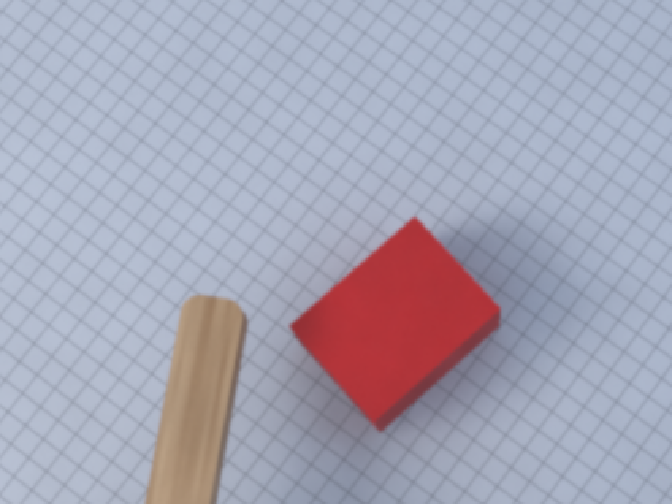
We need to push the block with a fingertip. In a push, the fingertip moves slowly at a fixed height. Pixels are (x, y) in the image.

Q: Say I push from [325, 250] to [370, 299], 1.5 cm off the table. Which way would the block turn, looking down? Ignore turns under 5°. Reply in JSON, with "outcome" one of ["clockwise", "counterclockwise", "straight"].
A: {"outcome": "straight"}
